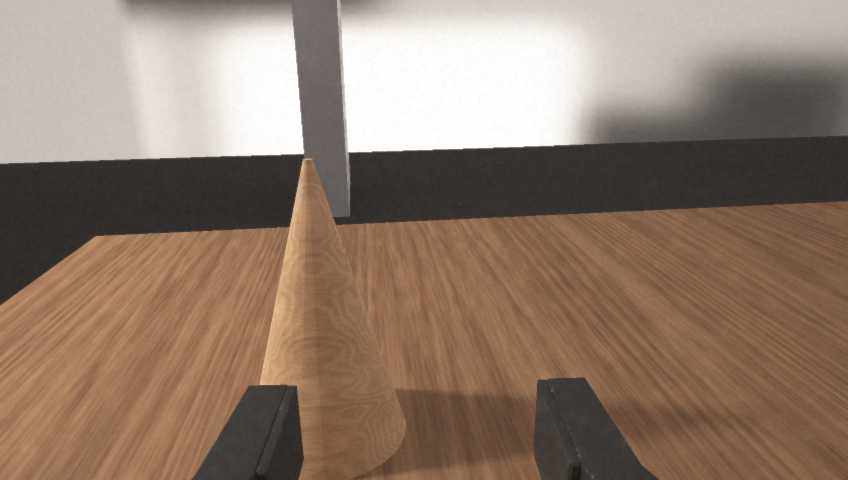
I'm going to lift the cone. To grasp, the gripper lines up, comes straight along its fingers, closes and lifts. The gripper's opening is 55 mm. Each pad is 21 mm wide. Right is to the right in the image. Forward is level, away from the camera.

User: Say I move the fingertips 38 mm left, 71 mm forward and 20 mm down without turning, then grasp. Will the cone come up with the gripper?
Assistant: Yes.

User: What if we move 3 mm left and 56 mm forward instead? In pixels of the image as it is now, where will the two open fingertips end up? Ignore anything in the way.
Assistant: (326, 316) and (494, 312)

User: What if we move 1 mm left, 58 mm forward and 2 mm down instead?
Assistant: (332, 317) and (498, 314)

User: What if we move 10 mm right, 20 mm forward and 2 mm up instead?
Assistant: (351, 369) and (557, 364)

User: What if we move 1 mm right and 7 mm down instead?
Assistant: (306, 445) and (536, 439)

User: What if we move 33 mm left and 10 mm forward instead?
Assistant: (178, 397) and (396, 392)

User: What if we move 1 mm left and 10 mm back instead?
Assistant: (285, 451) and (537, 445)

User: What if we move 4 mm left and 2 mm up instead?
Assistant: (284, 414) and (519, 408)
